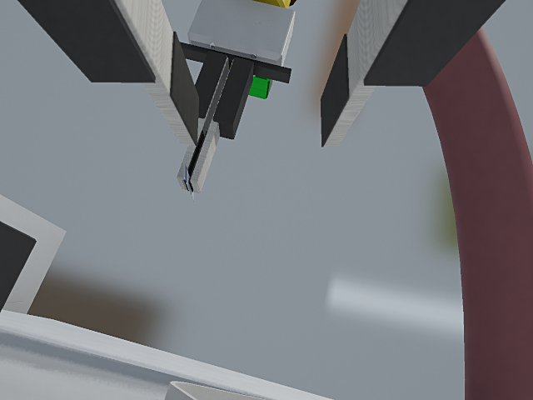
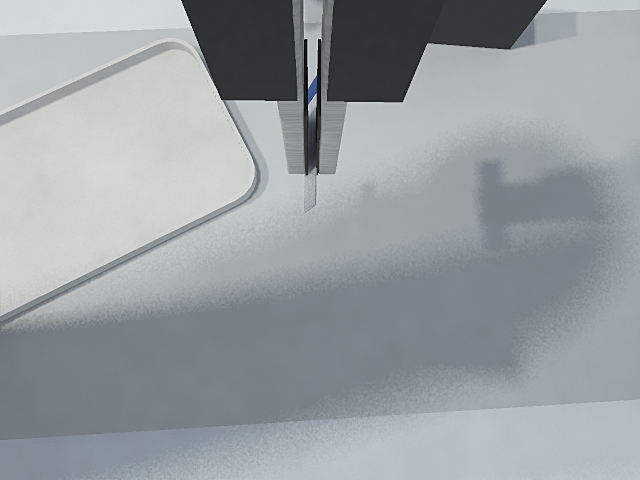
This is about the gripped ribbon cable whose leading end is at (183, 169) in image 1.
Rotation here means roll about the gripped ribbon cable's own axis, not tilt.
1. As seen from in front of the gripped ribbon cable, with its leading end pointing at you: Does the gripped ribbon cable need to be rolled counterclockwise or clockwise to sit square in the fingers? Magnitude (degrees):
clockwise, 18°
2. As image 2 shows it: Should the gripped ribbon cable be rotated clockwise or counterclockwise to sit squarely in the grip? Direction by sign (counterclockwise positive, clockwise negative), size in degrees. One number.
18
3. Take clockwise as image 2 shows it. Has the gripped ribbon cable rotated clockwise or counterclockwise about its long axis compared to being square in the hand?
clockwise
